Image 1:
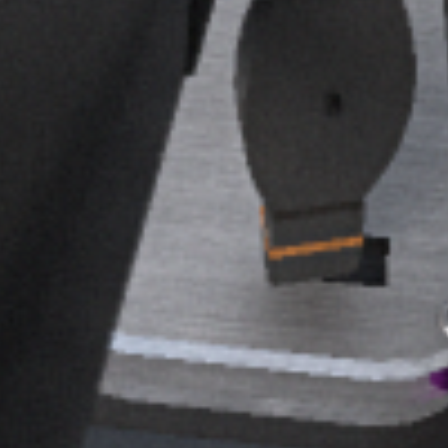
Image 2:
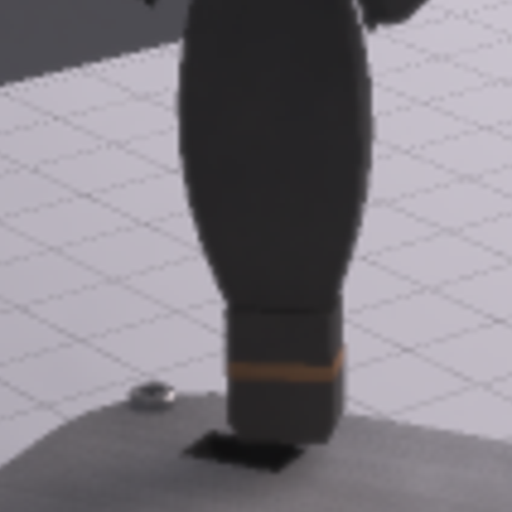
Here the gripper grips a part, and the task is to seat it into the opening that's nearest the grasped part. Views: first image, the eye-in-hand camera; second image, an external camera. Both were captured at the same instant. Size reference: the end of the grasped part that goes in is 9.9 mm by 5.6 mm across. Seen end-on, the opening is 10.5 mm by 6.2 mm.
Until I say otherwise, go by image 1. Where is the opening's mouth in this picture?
(341, 257)

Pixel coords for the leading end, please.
(307, 262)

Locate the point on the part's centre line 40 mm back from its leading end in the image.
(329, 18)

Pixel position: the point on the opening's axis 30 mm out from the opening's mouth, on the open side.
(359, 85)

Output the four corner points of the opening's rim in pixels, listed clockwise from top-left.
(297, 228), (390, 238), (386, 288), (291, 277)

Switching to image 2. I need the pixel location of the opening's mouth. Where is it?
(243, 451)

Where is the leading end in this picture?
(288, 433)

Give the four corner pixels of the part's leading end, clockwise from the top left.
(250, 421), (336, 425), (326, 445), (240, 441)

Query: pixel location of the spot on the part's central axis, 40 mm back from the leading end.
(271, 17)

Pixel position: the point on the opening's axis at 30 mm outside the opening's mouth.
(231, 142)

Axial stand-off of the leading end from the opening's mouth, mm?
1.6 mm

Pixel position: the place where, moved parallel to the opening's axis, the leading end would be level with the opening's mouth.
(288, 449)

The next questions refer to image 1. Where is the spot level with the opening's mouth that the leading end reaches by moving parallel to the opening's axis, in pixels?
(307, 270)

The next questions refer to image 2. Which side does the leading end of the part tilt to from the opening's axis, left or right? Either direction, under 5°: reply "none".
none

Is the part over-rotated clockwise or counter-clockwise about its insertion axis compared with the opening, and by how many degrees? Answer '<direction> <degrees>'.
counter-clockwise 17

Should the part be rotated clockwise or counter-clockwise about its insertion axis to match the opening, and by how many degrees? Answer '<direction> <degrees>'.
clockwise 17

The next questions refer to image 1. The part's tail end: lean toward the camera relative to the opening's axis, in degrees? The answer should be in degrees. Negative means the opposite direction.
0
